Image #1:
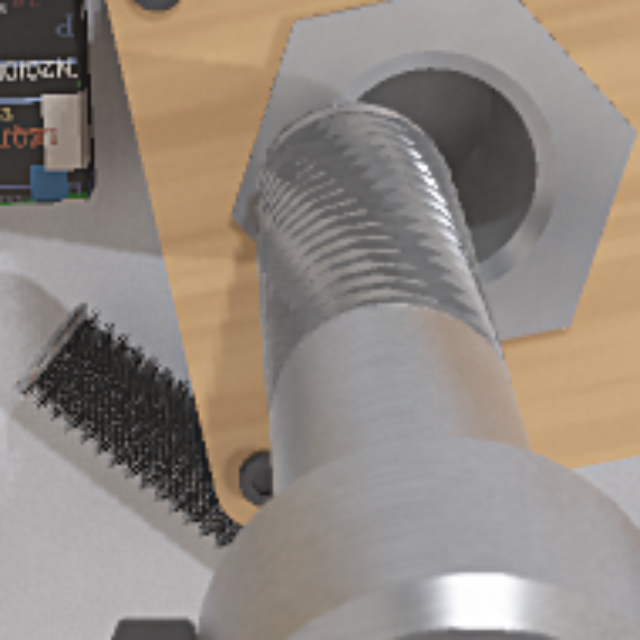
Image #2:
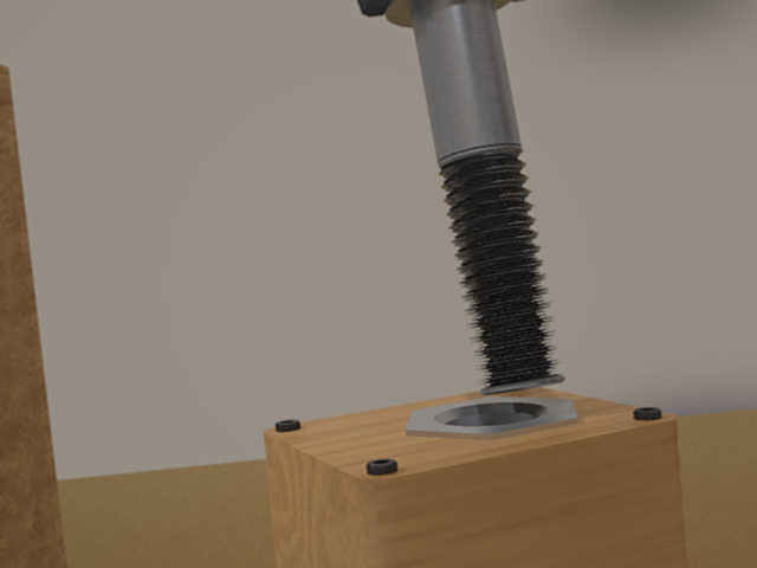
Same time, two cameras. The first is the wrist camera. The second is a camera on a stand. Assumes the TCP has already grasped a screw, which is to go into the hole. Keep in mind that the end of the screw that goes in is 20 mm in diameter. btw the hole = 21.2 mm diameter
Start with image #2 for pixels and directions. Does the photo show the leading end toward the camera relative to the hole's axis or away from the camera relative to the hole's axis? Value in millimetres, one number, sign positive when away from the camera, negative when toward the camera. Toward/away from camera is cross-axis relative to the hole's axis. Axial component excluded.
4

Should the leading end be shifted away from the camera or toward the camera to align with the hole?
Toward

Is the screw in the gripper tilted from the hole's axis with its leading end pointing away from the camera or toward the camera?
Toward

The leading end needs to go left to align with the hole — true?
Yes

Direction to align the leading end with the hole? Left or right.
Left

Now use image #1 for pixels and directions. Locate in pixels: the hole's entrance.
x=433, y=174

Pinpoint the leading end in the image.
x=352, y=193

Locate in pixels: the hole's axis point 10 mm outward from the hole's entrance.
x=438, y=190

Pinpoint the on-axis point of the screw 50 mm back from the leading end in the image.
x=390, y=403

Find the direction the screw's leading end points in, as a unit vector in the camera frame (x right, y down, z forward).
[0.00, -0.29, 0.96]

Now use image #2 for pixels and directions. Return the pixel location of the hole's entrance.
x=490, y=413

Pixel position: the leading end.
x=522, y=388

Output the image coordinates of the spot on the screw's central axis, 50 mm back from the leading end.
x=482, y=169

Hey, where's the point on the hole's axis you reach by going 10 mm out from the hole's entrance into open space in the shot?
x=486, y=368

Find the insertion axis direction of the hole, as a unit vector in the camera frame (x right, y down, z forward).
[0.09, 0.99, 0.07]

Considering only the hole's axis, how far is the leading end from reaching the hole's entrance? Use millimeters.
4 mm

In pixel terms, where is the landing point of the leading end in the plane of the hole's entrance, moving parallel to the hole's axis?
x=524, y=408

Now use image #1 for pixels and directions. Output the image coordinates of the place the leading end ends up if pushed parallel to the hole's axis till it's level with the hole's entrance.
x=351, y=186

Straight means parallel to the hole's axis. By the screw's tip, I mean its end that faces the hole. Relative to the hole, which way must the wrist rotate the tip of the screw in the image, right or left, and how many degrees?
Right, 3 degrees

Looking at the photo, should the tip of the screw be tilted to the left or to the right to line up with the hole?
To the right.
